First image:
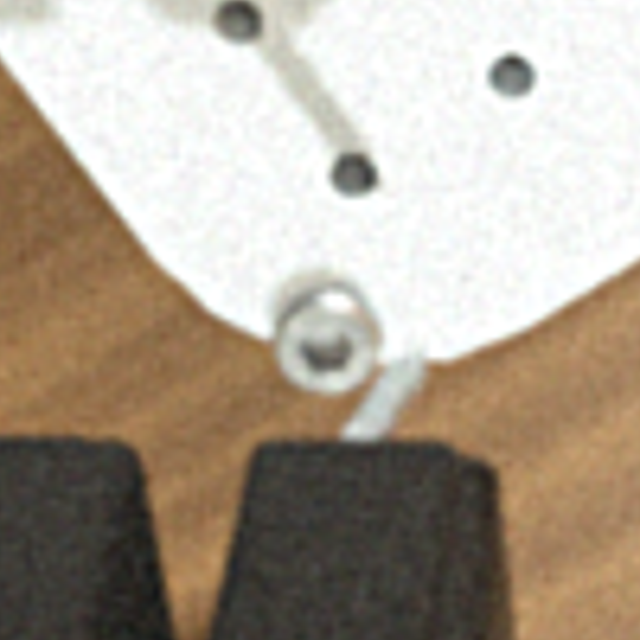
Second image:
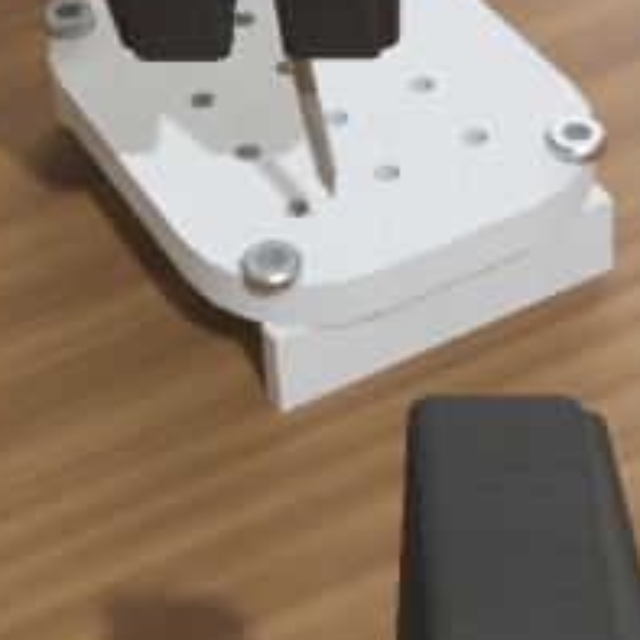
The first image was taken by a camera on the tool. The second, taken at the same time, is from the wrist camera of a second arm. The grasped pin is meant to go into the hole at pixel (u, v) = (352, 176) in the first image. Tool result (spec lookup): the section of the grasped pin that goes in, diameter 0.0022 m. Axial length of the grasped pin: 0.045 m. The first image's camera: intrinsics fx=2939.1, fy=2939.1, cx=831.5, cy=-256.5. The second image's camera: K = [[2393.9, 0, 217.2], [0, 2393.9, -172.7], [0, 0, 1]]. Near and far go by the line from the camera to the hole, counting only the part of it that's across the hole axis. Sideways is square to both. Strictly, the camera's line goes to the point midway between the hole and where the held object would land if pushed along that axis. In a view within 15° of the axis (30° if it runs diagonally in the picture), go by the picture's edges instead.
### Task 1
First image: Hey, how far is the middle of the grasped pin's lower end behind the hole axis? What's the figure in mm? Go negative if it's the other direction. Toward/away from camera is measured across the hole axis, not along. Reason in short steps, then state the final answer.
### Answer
The first image: tip at (422, 347), hole at (352, 176)
The second image: tip at (332, 197), hole at (295, 209)
Let g be the gap along the axis, d the offset away from the first image's camera, and s the offset to the right in the first image
s ≈ 6.8 mm
In the first image it looks 7.0 mm out along the axis: 0.42 g + 0.91 d - 0.04 s = 7.0
In the second image it looks 0.8 mm out along the axis: 0.76 g - 0.57 d - 0.31 s = 0.8
Solving: g = 7.3 mm, d = 4.6 mm
Answer: 4.6
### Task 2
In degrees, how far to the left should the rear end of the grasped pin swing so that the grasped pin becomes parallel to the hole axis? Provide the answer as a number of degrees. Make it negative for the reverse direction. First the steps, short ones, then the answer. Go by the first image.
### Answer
Tip at (422, 347)
10 mm back along its center line: (367, 435)
If it were straight, that would be at (393, 437)
The difference has a component of 24.7 px to the left
At about 20.01 px/mm, that's 24.7 / 20.01 = 1.2 mm
Its rear end leans asin(1.2 / 10) = 7° that way, so its tip points to the right
Answer: -7
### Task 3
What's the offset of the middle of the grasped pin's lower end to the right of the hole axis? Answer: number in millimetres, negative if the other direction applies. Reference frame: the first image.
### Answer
6.8
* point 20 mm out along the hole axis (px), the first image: (283, 338)
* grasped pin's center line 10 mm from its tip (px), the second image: (313, 117)
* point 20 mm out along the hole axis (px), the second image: (282, 52)
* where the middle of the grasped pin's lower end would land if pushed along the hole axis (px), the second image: (337, 253)
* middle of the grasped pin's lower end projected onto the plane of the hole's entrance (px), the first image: (441, 288)
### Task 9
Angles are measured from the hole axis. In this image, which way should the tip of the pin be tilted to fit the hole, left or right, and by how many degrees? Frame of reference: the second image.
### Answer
Left, 7 degrees
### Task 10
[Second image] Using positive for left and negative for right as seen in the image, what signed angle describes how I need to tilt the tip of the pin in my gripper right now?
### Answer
7°
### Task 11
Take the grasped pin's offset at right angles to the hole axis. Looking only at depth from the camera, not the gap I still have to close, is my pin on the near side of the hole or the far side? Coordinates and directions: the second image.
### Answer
It's on the near side.
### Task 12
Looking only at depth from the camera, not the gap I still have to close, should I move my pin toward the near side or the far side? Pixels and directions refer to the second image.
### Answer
Toward the far side.
